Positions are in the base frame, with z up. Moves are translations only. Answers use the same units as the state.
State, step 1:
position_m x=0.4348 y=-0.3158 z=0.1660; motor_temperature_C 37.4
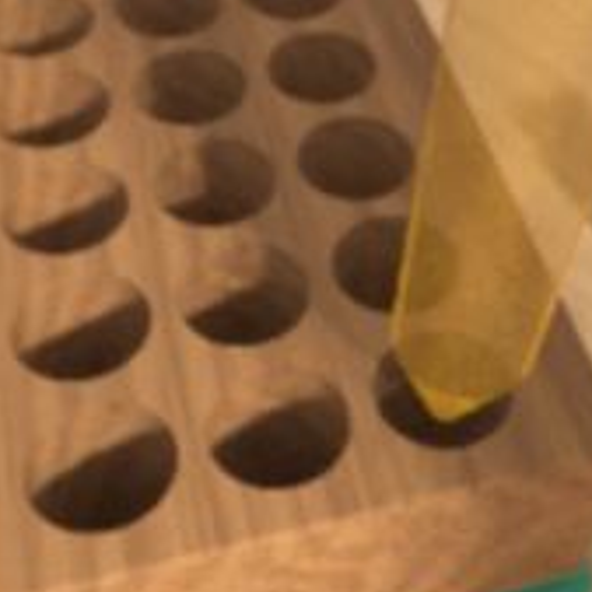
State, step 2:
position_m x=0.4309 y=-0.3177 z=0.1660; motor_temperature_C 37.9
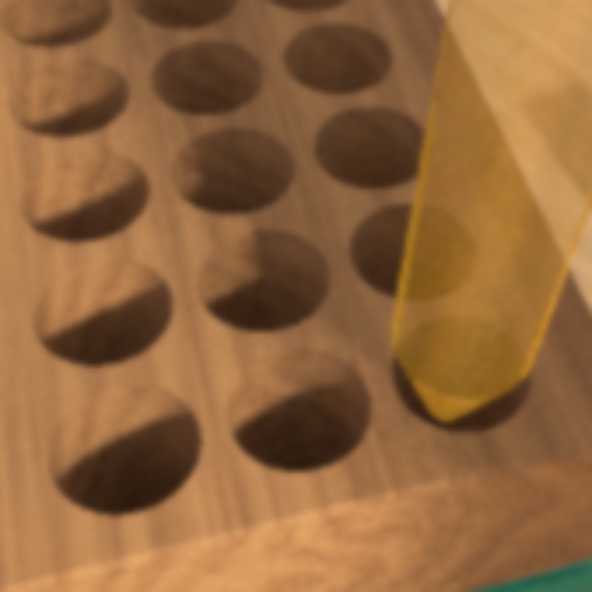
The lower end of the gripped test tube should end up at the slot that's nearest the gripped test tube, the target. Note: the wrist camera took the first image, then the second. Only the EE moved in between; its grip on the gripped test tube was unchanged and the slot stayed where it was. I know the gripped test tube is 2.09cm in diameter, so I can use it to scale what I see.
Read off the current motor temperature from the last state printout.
37.9 C

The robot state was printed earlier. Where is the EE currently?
x=0.4309 y=-0.3177 z=0.1660

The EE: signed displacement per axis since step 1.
x=-0.0039 y=-0.0019 z=0.0000
